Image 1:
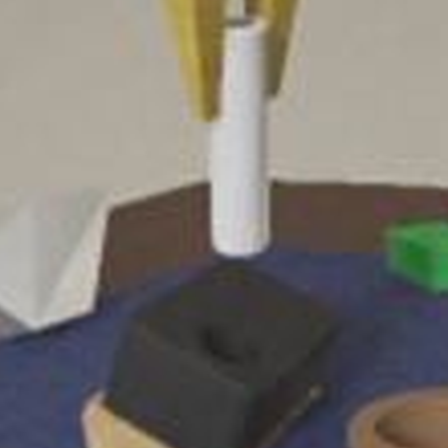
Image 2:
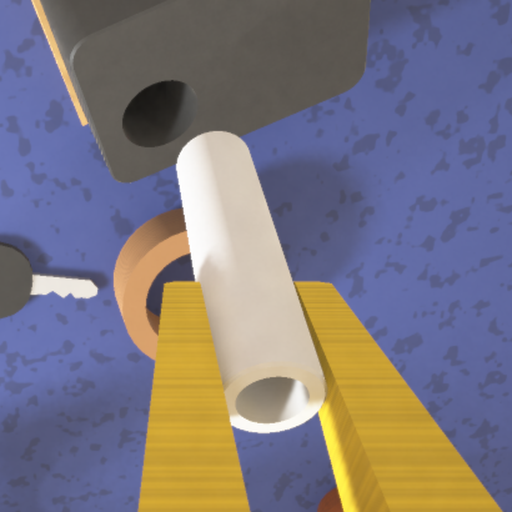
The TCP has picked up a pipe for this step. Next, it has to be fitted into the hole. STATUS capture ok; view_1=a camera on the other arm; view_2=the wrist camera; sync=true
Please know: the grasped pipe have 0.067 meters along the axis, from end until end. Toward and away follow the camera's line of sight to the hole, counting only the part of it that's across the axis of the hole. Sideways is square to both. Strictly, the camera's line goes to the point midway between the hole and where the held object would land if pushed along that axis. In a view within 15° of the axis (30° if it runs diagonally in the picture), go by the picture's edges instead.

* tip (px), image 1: (240, 241)
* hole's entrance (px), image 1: (228, 345)
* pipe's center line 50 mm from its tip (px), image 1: (237, 81)
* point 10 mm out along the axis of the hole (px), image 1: (239, 318)
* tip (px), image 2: (213, 164)
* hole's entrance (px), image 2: (160, 115)
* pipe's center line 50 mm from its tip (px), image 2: (252, 321)
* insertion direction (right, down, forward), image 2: [-0.28, -0.77, 0.58]
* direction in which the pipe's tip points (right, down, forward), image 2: [0.00, -0.67, 0.74]
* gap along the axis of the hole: 30.9 mm
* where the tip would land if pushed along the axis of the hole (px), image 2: (166, 82)
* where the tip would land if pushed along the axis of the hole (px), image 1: (209, 327)
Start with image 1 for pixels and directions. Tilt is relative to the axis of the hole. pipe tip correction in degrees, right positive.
-18
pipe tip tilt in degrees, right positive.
18
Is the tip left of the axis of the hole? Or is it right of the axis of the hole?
left
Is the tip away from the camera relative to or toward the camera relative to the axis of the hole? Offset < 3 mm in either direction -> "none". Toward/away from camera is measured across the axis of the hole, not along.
away
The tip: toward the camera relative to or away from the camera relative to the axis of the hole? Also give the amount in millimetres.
away, 6.1 mm
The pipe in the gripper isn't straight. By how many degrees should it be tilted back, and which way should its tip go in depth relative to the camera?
7°, tip toward the camera
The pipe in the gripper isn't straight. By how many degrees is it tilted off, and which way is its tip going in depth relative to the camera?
7°, tip away from the camera
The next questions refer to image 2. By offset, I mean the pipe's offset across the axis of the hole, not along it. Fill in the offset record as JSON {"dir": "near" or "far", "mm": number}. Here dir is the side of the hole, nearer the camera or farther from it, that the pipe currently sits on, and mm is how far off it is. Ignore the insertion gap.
{"dir": "near", "mm": 8.2}
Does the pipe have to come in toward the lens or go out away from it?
out
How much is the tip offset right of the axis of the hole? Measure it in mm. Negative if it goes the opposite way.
+5.2
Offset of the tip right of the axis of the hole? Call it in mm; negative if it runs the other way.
+5.2
